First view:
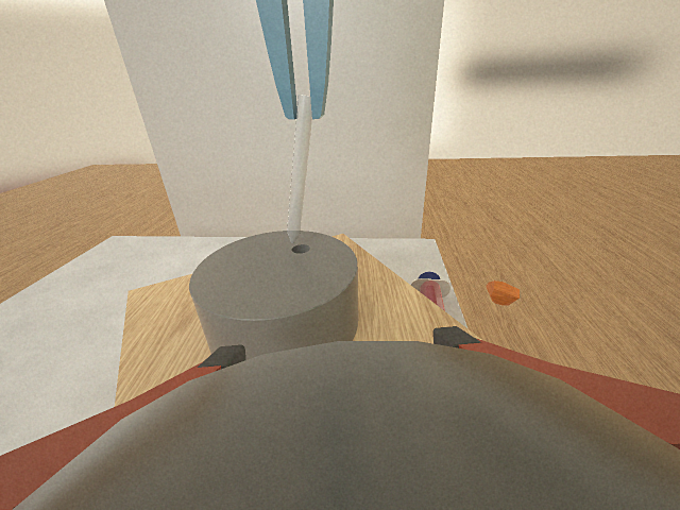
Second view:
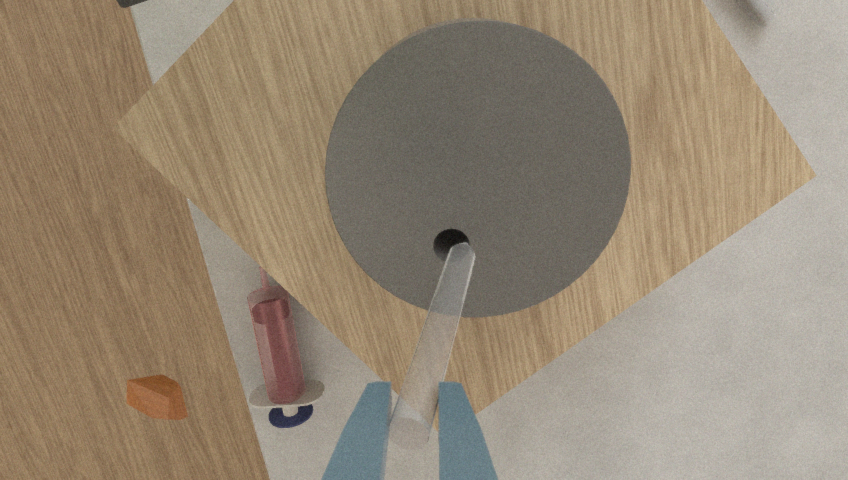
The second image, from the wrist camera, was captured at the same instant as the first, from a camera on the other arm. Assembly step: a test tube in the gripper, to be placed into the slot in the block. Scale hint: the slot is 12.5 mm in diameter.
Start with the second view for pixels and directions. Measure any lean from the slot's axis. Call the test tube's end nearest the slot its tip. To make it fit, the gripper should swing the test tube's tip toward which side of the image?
Left
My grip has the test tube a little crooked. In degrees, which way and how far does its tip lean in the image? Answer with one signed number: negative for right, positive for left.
-11°
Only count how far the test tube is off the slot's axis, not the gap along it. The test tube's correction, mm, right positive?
-5 mm
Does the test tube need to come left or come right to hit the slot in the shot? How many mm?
Left, 5 mm
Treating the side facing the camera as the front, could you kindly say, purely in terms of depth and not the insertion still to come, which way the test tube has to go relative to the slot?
Toward the back
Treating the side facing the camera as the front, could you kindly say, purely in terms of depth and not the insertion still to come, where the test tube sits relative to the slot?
In front of it
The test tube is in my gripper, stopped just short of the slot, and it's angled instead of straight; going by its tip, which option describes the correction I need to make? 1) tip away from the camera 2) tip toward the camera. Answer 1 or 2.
1
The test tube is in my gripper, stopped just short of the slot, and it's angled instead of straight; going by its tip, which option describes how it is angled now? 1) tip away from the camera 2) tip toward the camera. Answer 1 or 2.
2
